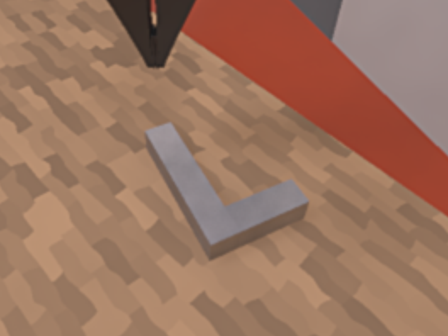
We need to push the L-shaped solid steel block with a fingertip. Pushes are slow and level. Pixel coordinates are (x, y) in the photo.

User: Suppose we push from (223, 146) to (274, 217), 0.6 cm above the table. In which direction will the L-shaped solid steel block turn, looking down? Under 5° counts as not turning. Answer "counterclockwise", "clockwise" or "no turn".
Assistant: clockwise
